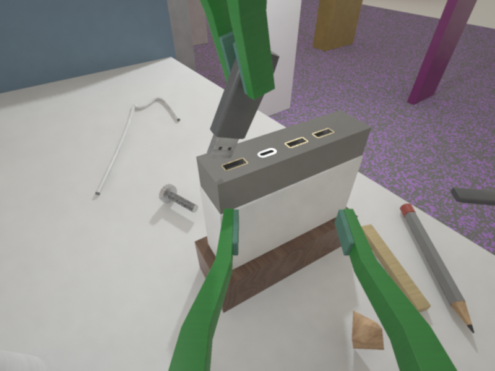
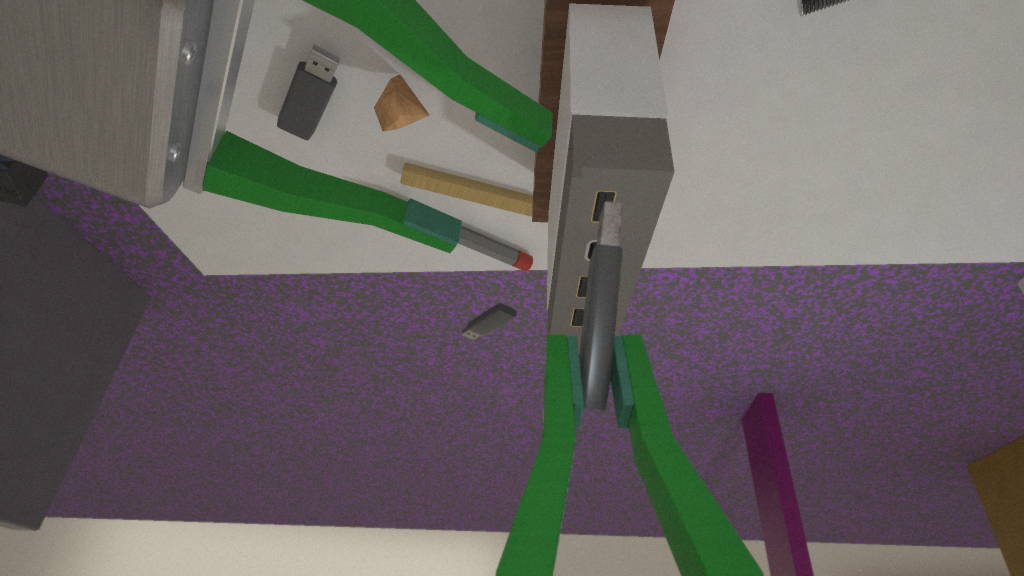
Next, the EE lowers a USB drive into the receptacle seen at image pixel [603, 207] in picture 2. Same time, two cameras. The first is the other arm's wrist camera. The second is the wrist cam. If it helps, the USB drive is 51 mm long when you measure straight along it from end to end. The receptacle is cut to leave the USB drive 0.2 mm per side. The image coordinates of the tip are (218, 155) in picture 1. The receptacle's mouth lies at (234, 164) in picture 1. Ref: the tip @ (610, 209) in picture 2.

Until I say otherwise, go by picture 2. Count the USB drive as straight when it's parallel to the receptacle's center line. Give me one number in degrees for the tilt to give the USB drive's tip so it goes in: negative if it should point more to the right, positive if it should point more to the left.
+9°

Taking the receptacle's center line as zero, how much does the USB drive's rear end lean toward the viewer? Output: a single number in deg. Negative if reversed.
-22

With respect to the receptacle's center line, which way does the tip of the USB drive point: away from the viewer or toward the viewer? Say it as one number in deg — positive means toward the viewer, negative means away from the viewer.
22

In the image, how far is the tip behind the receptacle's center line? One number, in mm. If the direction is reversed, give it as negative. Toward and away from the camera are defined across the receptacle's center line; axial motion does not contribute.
-8

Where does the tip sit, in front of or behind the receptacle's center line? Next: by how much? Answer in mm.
8 mm in front

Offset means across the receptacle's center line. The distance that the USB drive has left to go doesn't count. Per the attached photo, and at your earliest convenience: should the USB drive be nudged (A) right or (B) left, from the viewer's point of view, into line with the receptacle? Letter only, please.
B

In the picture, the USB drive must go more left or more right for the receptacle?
More left

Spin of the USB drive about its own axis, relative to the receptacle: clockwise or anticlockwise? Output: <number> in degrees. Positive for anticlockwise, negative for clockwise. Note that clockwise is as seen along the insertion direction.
1
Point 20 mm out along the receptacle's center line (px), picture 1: (233, 130)
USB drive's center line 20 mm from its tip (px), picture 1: (233, 119)
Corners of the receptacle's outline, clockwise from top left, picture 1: (221, 165), (242, 158), (247, 163), (226, 170)
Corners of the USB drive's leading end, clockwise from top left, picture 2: (604, 200), (622, 202), (616, 217), (599, 215)
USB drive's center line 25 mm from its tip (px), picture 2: (600, 303)
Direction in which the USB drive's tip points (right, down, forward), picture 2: [0.13, -0.97, 0.18]
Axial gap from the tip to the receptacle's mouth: 8 mm
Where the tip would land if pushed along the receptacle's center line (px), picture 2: (609, 186)
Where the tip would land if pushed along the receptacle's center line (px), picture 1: (219, 168)

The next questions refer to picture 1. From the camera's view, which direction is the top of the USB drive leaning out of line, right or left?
Right

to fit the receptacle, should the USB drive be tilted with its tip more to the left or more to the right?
right

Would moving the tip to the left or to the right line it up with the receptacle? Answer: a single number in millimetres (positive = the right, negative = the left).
8
